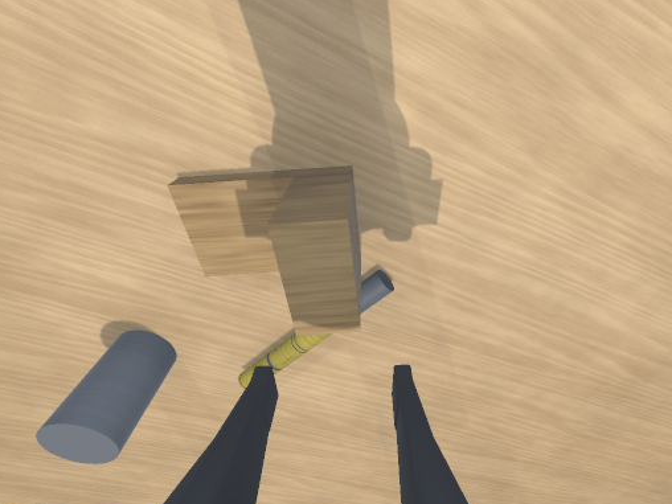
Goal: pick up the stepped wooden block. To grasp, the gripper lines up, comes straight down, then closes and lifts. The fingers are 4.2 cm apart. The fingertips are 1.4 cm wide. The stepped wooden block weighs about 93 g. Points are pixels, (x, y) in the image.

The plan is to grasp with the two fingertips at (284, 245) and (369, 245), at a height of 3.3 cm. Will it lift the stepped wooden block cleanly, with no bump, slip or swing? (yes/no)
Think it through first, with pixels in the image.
Way in: clear.
The fingers overlap it by 3.7 cm from their tips.
Width at the pads: 2.9 cm
Once gripped, the pads press on it head-on.
Weight: about 93 g
Center of mass: (301, 238), 1.4 cm horizontally from the middle of where it's gripped
The pads can hold that.
Answer: yes
